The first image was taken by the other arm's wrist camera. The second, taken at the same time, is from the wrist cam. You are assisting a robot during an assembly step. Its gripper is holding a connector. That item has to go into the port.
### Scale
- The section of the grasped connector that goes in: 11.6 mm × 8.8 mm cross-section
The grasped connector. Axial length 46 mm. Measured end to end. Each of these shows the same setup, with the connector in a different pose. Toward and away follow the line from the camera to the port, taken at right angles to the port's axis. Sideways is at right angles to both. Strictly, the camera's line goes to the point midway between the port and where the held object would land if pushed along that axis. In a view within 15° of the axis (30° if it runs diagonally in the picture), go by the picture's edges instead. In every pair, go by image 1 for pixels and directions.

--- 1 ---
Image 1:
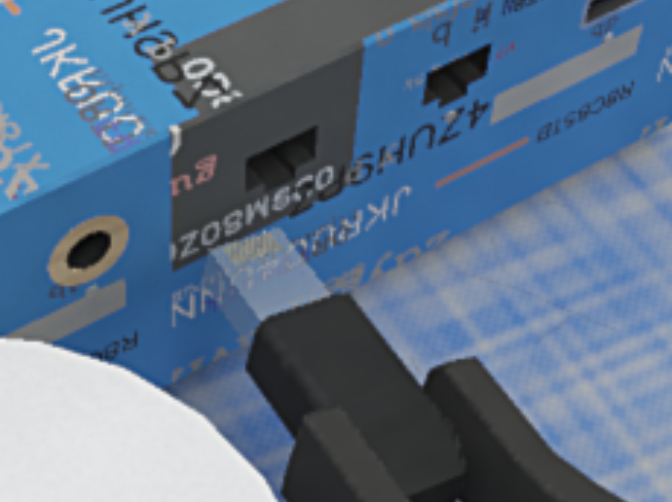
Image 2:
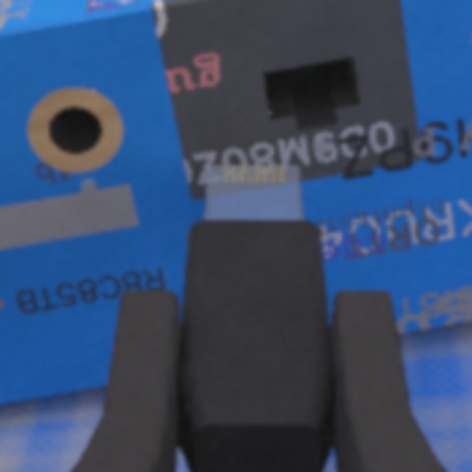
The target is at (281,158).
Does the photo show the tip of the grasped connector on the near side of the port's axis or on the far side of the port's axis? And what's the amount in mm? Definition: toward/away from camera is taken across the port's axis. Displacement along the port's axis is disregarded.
4 mm to the far side

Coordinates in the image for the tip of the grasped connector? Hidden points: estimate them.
(239,253)

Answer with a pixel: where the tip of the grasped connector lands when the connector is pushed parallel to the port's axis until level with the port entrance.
(222,233)

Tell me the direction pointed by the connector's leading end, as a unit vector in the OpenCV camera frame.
[-0.48, -0.66, 0.58]

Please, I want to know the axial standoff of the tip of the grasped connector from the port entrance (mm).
4

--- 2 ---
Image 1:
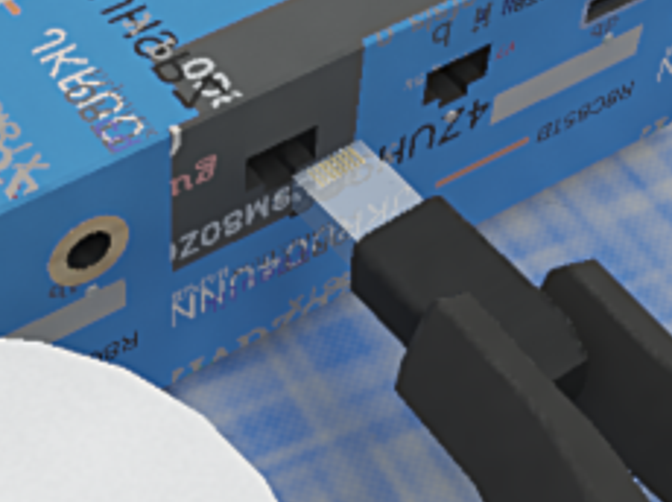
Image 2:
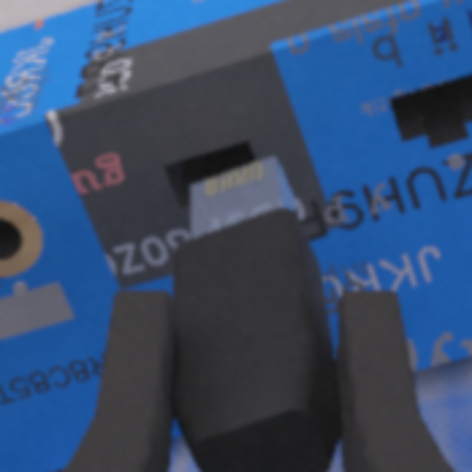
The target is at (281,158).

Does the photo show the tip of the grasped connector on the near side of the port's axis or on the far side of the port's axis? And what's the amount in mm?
2 mm to the far side

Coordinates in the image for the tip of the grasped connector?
(325,172)

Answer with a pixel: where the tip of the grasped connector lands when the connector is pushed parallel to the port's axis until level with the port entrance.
(303,149)

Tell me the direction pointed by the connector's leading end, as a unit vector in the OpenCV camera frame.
[-0.55, -0.61, 0.57]

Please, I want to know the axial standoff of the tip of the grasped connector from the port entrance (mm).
5
